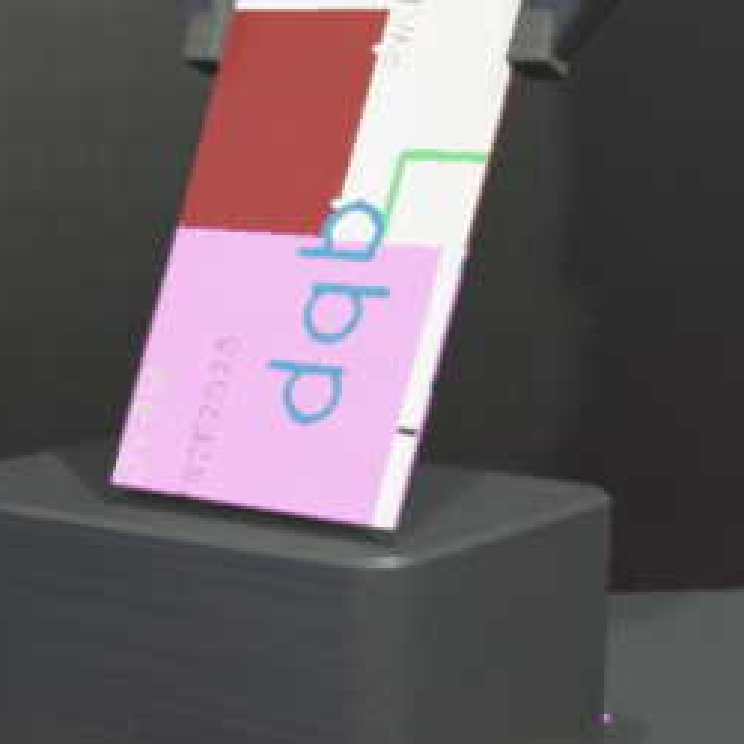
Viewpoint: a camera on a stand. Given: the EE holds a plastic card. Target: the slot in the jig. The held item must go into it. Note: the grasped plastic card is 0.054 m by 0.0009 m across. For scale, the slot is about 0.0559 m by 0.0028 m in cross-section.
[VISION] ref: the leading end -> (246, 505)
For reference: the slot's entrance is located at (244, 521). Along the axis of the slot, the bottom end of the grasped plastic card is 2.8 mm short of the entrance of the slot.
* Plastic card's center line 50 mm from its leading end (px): (329, 184)
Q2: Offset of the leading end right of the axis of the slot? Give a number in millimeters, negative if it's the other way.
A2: 0.2
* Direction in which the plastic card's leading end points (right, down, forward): [-0.25, 0.97, -0.02]
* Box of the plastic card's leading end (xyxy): [118, 484, 386, 528]
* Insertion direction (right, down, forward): [0.02, 0.96, 0.29]
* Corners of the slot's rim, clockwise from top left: (102, 502), (114, 499), (401, 543), (390, 546)
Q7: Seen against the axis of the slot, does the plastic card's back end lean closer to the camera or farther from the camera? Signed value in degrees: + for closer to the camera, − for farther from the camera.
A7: -19
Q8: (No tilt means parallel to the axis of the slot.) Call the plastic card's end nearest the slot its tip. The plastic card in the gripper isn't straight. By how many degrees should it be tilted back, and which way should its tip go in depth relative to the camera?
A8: 19°, tip away from the camera
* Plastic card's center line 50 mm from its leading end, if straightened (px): (241, 162)
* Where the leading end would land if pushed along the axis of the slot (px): (246, 523)
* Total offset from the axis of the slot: 1.6 mm
